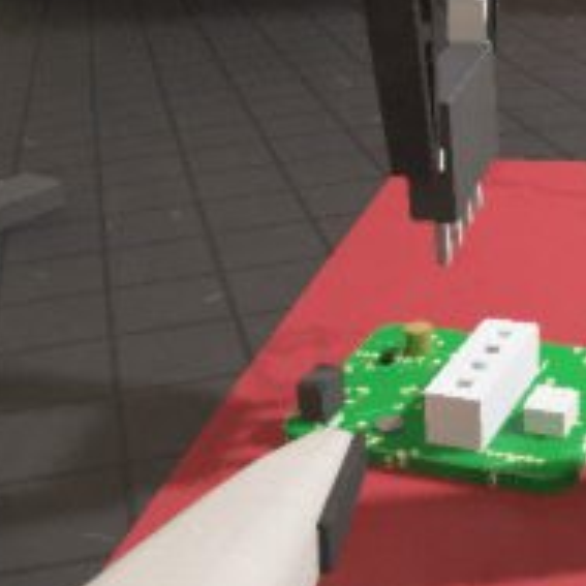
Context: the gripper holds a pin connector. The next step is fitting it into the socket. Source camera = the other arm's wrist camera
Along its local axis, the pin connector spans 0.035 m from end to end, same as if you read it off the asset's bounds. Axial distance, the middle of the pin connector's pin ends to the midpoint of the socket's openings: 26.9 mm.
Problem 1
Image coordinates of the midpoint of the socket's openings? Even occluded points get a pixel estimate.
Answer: (483, 356)
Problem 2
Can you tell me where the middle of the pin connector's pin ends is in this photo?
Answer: (460, 232)
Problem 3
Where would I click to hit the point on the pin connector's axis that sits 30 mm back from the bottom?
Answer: (450, 93)
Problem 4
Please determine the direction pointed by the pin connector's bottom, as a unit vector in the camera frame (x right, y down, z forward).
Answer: [0.05, 0.86, 0.51]
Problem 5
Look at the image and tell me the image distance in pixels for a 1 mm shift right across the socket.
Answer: 4.8
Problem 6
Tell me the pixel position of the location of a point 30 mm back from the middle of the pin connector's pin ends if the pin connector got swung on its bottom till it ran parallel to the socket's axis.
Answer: (454, 87)
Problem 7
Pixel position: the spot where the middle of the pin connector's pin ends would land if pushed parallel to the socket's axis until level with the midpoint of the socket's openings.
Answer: (464, 353)
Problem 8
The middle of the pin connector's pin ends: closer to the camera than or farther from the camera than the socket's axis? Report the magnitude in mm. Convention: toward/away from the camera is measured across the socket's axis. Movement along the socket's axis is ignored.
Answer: Farther, 2.0 mm
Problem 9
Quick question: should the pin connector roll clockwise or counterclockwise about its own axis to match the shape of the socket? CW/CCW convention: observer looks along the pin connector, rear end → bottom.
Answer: Clockwise
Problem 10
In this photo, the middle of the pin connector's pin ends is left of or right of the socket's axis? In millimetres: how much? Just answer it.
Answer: Left, 3.9 mm
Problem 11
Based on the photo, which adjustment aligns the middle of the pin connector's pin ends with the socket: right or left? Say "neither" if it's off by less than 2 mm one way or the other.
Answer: Right
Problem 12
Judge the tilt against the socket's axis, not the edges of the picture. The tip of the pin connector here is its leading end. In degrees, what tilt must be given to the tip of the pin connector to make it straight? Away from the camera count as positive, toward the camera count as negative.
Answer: -7°
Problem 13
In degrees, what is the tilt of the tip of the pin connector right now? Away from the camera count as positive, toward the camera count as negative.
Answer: +7°
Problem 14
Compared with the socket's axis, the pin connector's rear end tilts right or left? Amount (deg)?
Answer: Left, 1°
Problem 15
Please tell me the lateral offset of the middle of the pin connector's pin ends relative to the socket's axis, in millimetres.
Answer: 4.3 mm
